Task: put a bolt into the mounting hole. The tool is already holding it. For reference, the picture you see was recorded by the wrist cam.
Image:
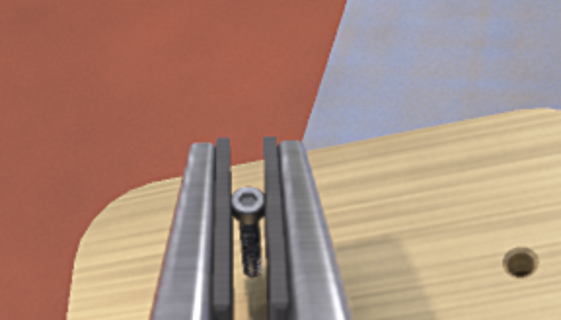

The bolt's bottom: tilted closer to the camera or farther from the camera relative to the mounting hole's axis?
Farther

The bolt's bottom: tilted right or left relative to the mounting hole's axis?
Left

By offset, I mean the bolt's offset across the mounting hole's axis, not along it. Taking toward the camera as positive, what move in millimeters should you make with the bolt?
13.4 mm

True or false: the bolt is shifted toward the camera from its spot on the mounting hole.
False
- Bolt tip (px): (252, 270)
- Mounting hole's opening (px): (520, 262)
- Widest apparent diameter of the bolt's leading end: 20 px
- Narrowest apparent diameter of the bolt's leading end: 17 px
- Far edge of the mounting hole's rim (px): (515, 251)
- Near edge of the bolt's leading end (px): (254, 278)
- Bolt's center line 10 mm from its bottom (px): (250, 231)
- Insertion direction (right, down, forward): [0.32, 0.55, 0.77]
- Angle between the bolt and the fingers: 76°
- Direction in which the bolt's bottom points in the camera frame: [0.05, 0.58, 0.82]
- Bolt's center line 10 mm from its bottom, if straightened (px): (230, 233)
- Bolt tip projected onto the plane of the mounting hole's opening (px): (255, 275)
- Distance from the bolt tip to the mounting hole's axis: 39.0 mm
